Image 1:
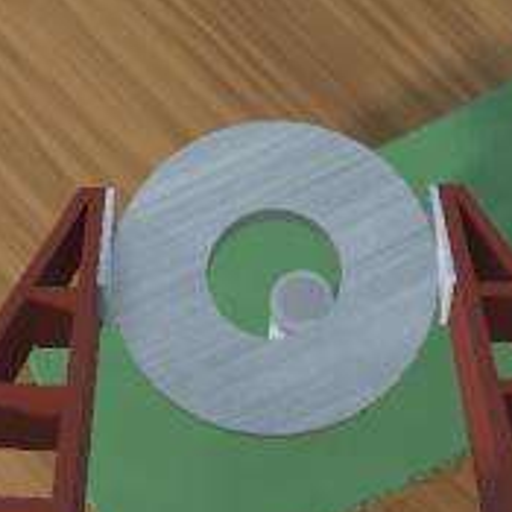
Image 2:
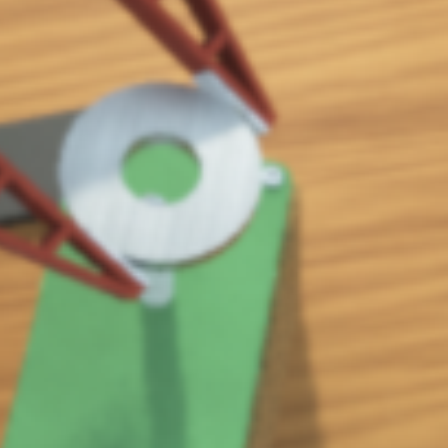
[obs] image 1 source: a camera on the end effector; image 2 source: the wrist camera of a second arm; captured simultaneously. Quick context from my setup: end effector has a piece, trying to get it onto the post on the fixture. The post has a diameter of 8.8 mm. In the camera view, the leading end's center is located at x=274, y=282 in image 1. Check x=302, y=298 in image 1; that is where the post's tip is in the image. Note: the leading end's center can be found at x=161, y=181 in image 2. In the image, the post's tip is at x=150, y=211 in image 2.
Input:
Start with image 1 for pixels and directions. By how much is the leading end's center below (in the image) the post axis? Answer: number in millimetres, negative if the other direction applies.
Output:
0

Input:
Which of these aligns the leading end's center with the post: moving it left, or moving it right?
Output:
right
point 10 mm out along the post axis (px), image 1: x=304, y=281
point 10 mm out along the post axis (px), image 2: x=149, y=191
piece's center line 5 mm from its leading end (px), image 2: x=161, y=170
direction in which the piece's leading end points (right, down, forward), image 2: [-0.08, 0.32, 0.94]
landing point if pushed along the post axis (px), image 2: x=162, y=199
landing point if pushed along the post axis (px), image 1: x=273, y=297

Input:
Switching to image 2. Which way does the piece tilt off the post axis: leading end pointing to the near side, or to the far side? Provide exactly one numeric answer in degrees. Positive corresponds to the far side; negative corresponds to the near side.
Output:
-1
